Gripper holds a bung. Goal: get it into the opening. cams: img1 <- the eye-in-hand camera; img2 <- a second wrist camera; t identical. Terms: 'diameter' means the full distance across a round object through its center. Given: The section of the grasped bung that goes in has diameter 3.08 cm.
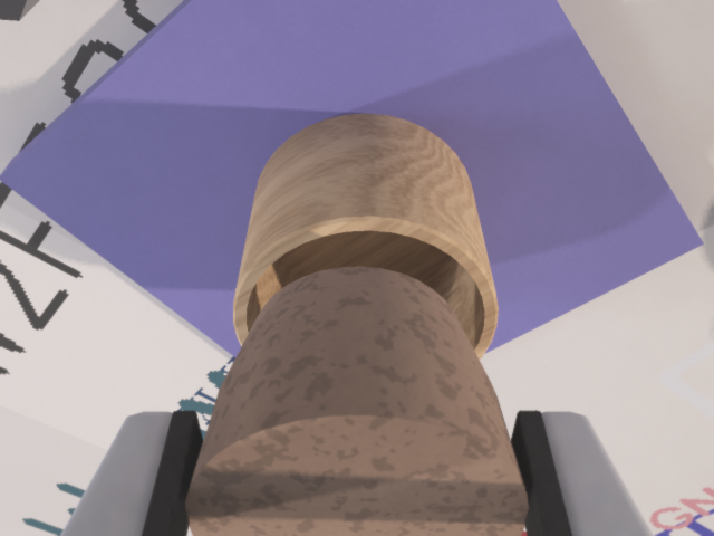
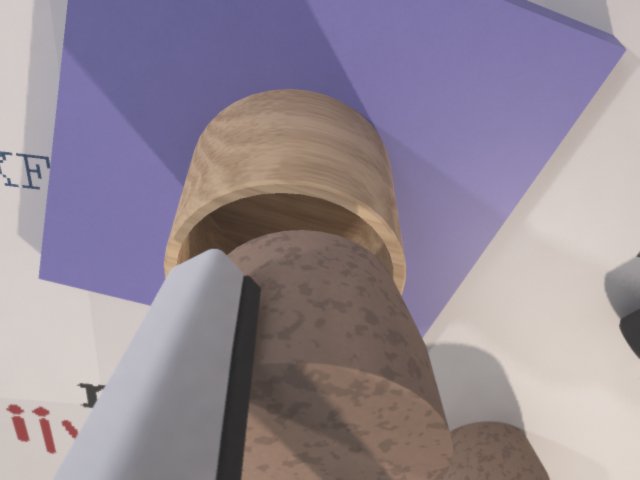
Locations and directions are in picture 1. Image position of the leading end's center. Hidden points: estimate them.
[356, 346]
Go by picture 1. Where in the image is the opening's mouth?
[365, 325]
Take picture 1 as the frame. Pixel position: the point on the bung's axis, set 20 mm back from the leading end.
[356, 492]
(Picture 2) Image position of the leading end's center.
[302, 303]
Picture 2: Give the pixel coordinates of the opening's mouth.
[285, 280]
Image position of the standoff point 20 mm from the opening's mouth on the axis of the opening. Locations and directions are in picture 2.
[278, 394]
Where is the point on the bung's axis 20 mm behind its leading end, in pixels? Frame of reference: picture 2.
[298, 434]
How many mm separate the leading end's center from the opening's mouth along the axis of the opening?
7.5 mm
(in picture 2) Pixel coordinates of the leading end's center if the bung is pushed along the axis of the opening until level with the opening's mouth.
[303, 265]
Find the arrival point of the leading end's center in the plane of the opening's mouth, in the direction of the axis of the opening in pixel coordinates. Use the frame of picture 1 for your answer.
[356, 304]
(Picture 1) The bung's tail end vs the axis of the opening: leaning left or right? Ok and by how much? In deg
0°
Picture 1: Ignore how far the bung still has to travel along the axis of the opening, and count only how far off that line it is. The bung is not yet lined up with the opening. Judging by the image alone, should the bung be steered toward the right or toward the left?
Toward the right
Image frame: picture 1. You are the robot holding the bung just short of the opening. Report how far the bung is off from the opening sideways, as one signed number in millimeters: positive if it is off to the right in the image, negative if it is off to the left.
-1.1 mm
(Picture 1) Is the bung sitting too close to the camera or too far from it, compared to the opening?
Too close
